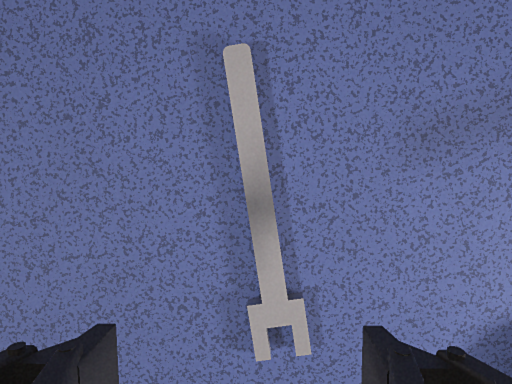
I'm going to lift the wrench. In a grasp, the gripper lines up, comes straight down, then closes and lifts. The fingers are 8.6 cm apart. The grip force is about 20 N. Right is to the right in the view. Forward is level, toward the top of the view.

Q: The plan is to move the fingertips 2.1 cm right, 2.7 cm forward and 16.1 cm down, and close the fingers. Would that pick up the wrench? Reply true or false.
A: true

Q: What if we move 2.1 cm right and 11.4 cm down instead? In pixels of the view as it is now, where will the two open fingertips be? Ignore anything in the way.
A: (219, 258) and (344, 259)

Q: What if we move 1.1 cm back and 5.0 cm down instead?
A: (162, 317) and (332, 318)

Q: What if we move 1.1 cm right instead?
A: (147, 355) and (393, 358)

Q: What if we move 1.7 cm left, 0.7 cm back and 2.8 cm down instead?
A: (109, 331) and (304, 333)
